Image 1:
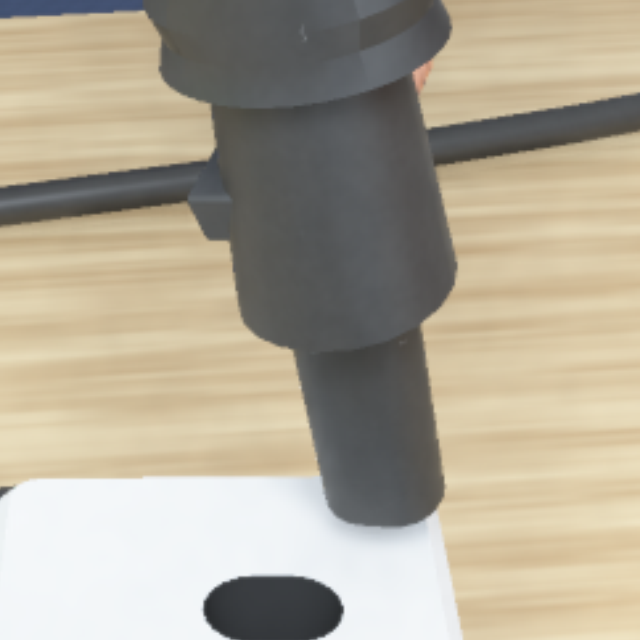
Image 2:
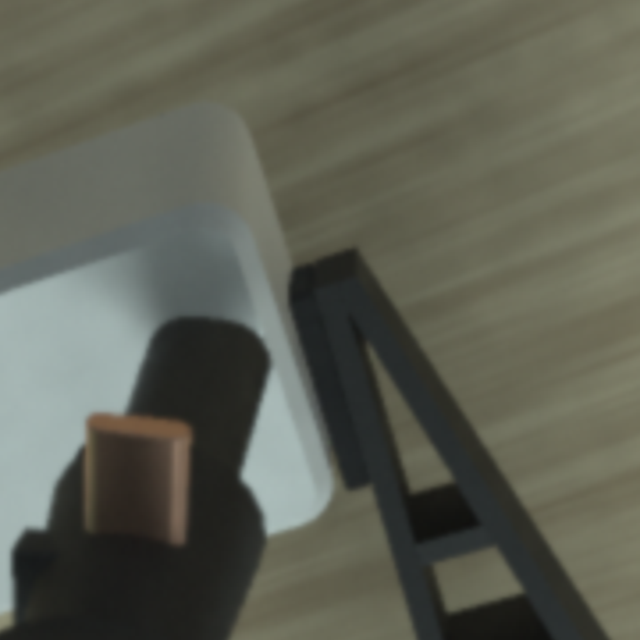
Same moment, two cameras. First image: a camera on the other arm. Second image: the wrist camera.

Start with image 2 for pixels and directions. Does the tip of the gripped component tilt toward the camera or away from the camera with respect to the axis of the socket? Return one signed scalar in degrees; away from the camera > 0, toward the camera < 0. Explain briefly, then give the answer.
If it were straight, the gripped component would be seen about 26° from end-on
It's seen about 37° from end-on
Its rear end leans 37 - 26 = 11° away from the camera, so its tip points toward the camera
Final answer: -11
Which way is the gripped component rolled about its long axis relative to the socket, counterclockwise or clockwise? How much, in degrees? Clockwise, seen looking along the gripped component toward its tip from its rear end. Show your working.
Across its tip, its midline runs from x=152, y=347 to x=268, y=362
Matched to the socket, that would run from x=155, y=365 to x=266, y=343
So it's rolled about 21° clockwise
Final answer: clockwise, 21°
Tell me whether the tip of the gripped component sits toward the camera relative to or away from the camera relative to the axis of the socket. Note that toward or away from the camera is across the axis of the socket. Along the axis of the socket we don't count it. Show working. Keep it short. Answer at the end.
Image 2: tip at x=210, y=354, socket at x=137, y=469
Image 1: tip at x=385, y=497, socket at x=273, y=608
Let g be the gap along the axis, d the offset away from image 2's camera, and s the offset to the right in image 2
s ≈ 5.4 mm
In image 2 it looks -8.7 mm out along the axis: 0.48 g + 0.87 d - 0.03 s = -8.7
In image 1 it looks 9.1 mm out along the axis: 0.78 g - 0.6 d - 0.18 s = 9.1
Solving: g = 3.8 mm, d = -11.9 mm
Final answer: toward
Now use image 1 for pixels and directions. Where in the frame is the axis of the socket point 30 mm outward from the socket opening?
x=287, y=240
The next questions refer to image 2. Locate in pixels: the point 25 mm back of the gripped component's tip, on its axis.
x=143, y=572
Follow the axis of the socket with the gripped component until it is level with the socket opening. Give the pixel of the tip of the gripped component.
x=210, y=332
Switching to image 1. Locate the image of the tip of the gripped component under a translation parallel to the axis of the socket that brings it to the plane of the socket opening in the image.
x=382, y=535
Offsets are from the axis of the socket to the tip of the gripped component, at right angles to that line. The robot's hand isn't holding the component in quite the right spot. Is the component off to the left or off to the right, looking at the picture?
It's off to the right.
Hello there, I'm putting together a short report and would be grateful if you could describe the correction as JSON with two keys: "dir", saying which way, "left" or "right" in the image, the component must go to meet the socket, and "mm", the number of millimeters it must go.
{"dir": "left", "mm": 8.1}
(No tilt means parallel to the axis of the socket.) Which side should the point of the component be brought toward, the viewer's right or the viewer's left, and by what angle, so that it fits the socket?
The viewer's left, 12°
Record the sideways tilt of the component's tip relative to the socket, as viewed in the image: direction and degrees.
Right, 12°
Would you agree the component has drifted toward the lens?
No
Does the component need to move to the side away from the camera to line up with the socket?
No
